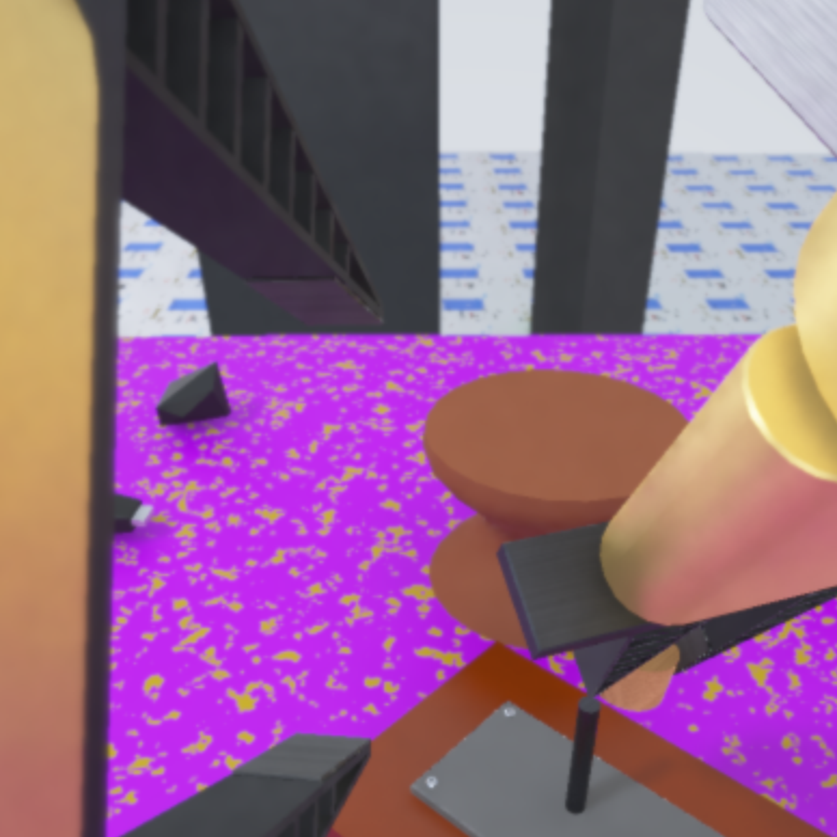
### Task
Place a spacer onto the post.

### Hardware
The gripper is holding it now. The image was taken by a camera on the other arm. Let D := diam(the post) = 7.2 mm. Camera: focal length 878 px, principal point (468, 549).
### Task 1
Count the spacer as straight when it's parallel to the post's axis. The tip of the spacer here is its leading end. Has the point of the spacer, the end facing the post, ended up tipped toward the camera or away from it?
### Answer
Toward the camera
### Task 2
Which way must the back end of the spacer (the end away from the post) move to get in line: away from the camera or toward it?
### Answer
Toward it
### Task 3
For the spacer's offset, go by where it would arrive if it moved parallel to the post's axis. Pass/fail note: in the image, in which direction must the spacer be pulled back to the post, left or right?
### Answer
Left
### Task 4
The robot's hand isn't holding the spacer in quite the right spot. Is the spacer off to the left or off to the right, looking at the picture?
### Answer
It's off to the right.
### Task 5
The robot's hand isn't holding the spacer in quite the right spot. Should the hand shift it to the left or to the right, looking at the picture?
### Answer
It should shift it to the left.
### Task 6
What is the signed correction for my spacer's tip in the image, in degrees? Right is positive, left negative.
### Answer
8°
